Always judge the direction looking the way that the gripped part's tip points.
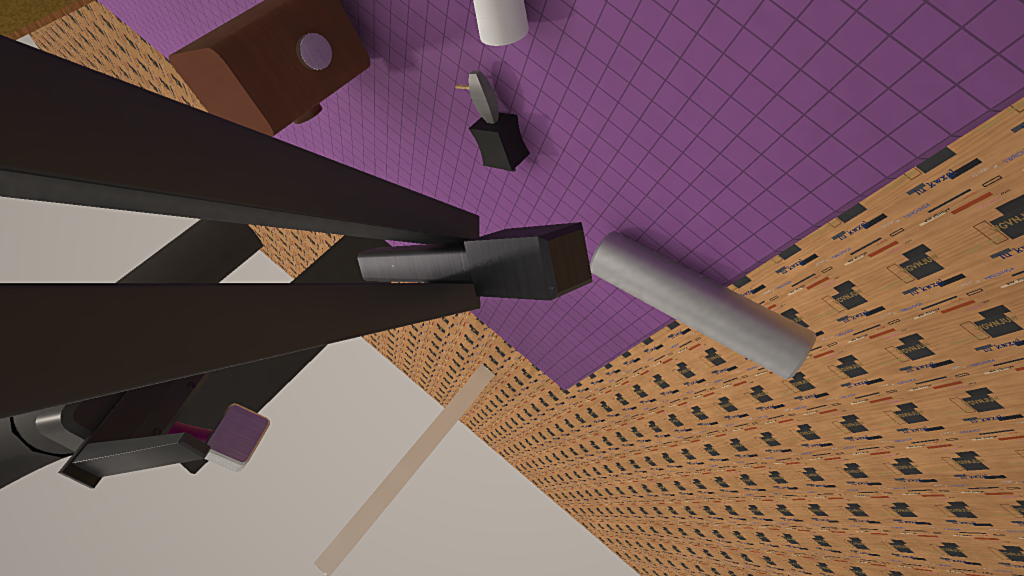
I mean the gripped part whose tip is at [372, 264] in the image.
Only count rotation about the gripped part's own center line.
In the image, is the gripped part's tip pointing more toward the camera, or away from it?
Away
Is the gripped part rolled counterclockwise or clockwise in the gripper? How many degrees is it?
16 degrees counterclockwise
